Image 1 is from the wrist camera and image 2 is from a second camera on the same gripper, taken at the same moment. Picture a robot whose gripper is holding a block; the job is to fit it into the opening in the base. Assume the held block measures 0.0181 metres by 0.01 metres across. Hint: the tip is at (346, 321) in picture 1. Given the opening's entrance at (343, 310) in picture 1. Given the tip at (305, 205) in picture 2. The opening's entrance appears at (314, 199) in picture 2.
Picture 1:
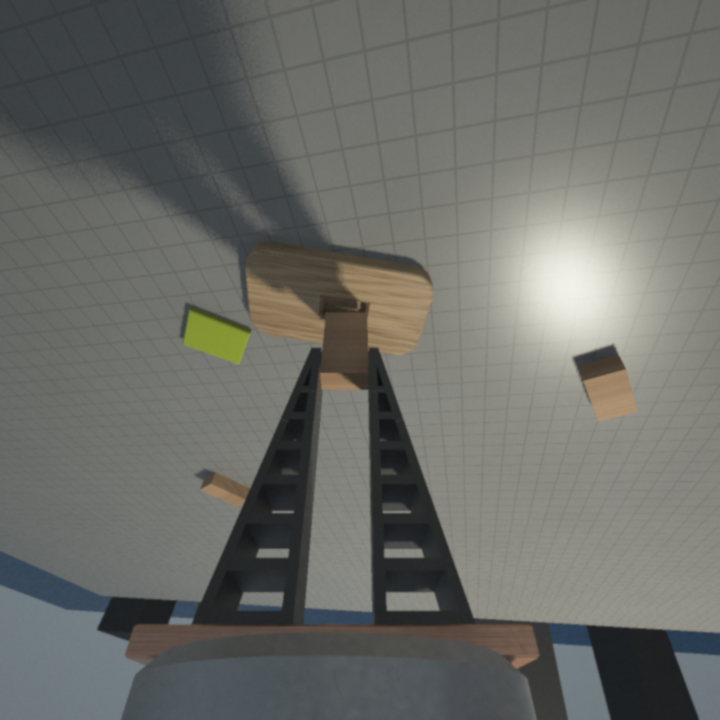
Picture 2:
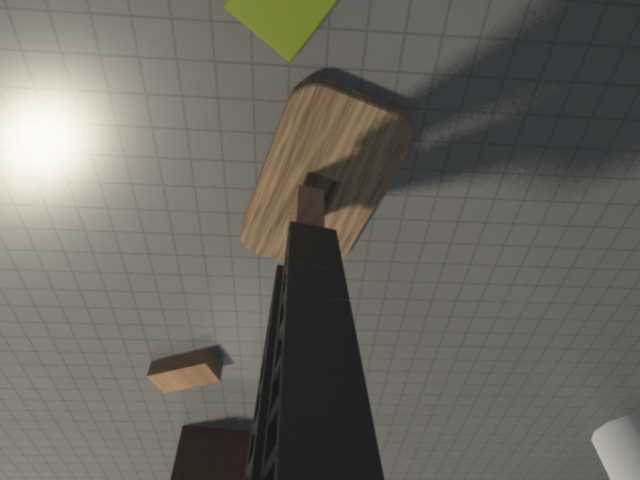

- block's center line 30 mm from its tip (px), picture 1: (345, 370)
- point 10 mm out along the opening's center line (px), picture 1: (340, 325)
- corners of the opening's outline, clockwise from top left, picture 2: (311, 175), (337, 184), (318, 221), (293, 213)
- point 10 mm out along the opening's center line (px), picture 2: (315, 213)
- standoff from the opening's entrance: 3.1 mm
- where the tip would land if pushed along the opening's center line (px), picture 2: (305, 200)
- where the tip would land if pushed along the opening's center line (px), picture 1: (347, 316)
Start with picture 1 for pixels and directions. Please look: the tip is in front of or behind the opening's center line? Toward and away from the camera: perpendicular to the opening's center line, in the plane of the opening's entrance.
behind
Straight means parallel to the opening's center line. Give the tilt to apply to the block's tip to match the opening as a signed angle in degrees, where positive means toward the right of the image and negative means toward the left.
+5°
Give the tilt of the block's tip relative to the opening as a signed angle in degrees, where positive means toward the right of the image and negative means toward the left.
-5°
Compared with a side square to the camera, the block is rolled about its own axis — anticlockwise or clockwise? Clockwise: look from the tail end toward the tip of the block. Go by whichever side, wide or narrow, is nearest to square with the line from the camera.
anticlockwise
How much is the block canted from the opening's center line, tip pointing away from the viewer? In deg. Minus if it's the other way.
1
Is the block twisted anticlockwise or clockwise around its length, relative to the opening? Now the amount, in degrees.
anticlockwise, 7°
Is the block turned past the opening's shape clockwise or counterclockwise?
counterclockwise
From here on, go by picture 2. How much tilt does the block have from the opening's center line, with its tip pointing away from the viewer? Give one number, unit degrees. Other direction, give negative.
-5
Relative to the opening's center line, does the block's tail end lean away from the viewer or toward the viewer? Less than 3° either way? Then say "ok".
away
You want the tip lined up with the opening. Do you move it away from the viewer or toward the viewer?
toward
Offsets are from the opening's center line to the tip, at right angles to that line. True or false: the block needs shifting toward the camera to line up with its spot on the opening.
True
